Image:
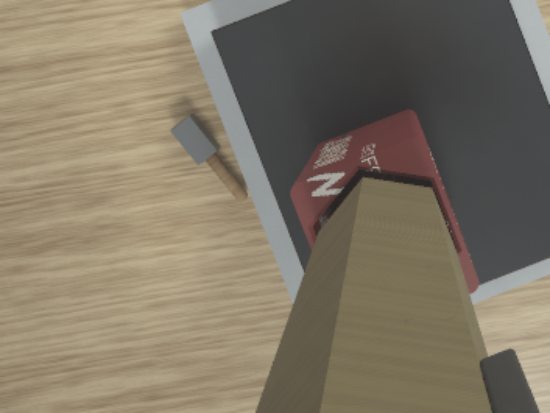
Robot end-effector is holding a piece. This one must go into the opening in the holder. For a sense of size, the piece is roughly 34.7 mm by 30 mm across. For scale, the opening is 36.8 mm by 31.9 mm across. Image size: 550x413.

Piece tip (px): (388, 242)
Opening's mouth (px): (384, 238)
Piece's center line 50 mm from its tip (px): (387, 308)
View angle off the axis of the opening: 14 degrees
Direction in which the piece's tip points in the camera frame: [-0.01, -0.01, 1.00]

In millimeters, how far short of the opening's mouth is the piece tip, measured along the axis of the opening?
Hard to tell when looking along the axis: about 0 to 13 mm. A look from the side would help.
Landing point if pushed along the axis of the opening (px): (388, 239)

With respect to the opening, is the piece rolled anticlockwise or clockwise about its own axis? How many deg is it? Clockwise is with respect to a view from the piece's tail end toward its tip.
0 degrees
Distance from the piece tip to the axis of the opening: 0.9 mm
